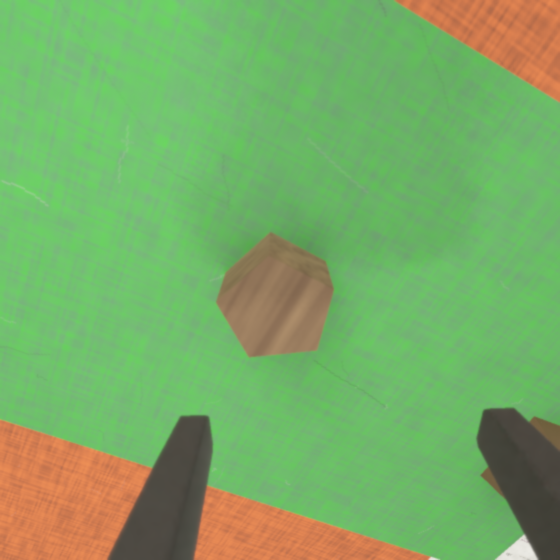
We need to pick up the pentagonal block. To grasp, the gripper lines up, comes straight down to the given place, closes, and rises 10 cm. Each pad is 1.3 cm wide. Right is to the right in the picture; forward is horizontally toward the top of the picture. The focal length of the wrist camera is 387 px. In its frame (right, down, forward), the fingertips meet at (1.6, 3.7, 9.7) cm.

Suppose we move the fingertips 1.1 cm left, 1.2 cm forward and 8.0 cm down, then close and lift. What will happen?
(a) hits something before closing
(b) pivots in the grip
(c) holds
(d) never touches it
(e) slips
c

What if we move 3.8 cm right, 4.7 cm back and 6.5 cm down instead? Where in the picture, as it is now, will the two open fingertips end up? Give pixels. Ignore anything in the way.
(325, 397) and (473, 394)

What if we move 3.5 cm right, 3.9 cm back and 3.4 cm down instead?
(328, 440) and (509, 436)

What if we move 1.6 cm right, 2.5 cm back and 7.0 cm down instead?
(278, 352) and (430, 349)

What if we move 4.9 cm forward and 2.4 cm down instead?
(212, 214) and (476, 206)

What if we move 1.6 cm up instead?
(199, 490) and (515, 483)

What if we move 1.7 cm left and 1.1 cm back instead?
(149, 463) and (404, 458)

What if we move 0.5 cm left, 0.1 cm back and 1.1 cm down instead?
(201, 401) and (442, 395)
